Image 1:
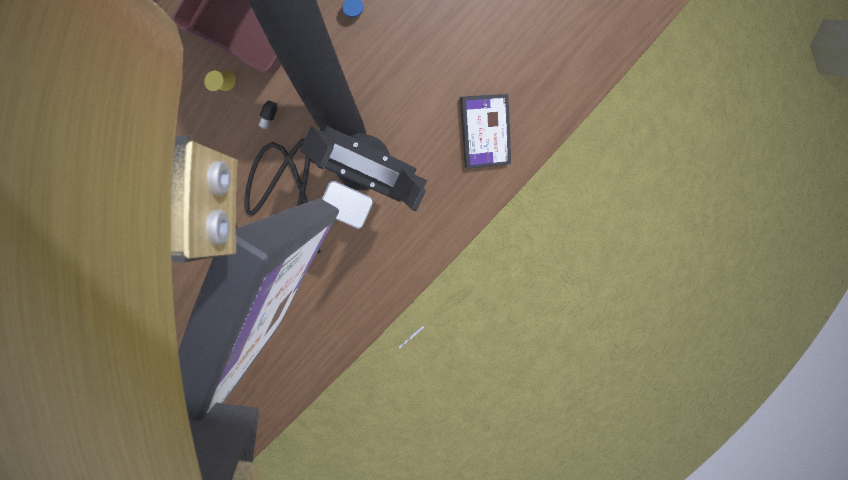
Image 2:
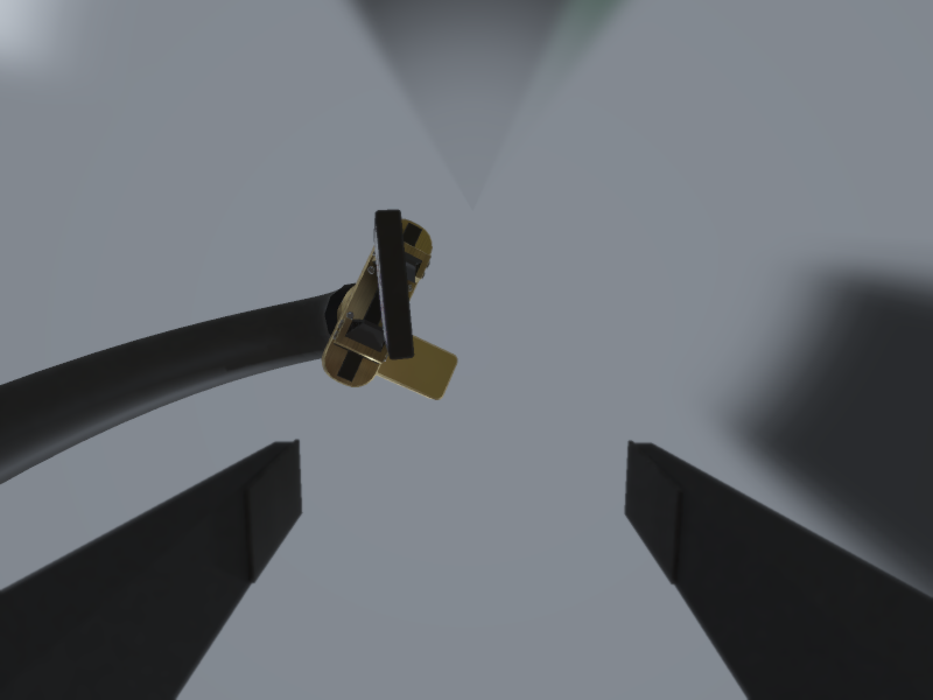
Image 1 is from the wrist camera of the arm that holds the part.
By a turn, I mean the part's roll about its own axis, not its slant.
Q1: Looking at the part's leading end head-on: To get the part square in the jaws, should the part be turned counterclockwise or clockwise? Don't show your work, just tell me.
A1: clockwise
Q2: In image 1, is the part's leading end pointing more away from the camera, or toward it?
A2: away
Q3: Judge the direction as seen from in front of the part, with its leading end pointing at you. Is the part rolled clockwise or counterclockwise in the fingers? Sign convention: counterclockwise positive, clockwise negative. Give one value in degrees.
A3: 30.5
